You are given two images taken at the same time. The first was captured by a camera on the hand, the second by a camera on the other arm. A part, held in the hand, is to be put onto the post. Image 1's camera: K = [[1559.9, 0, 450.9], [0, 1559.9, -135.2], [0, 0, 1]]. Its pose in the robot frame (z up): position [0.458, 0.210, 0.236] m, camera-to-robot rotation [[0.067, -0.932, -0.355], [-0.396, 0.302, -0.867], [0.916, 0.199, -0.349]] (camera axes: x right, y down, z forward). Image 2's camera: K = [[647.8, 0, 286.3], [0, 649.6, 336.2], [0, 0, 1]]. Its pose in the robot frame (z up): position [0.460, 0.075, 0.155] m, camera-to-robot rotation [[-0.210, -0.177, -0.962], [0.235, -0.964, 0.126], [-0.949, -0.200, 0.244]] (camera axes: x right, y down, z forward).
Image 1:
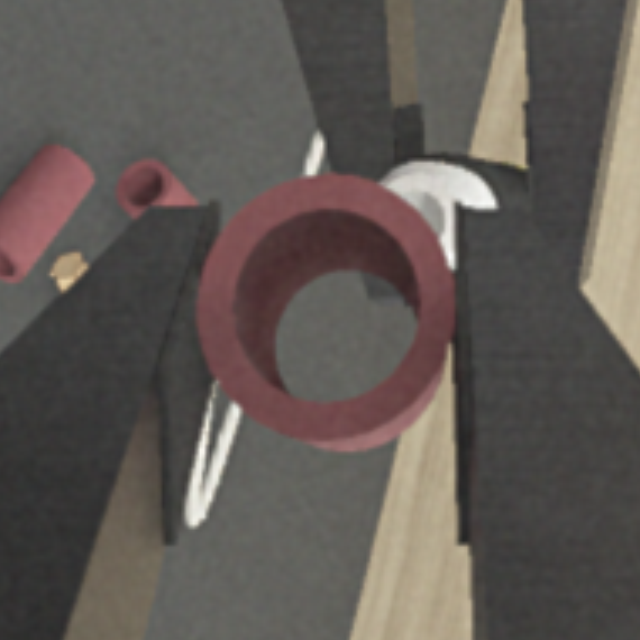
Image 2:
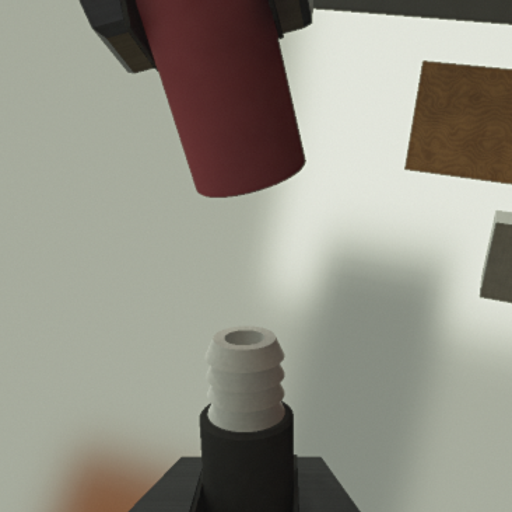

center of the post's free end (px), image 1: (416, 220)
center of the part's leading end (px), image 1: (347, 344)
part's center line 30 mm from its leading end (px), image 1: (329, 307)
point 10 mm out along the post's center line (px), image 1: (392, 220)
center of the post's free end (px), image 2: (244, 337)
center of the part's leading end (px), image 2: (251, 176)
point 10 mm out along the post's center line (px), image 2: (242, 273)
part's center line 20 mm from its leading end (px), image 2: (213, 35)
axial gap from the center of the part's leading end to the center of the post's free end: 22.2 mm
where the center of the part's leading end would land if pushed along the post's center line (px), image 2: (254, 313)
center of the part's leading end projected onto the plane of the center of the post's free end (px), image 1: (409, 328)

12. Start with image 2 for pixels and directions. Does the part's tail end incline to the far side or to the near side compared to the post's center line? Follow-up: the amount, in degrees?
near side, 8 deg

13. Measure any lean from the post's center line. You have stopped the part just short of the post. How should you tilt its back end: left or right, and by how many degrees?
Right, 14°

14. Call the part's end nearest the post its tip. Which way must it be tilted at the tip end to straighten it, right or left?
left

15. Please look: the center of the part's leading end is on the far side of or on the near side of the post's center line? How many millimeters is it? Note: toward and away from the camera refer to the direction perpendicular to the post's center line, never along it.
far side, 10.4 mm

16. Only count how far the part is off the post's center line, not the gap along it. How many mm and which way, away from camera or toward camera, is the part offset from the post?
10.4 mm away from the camera.
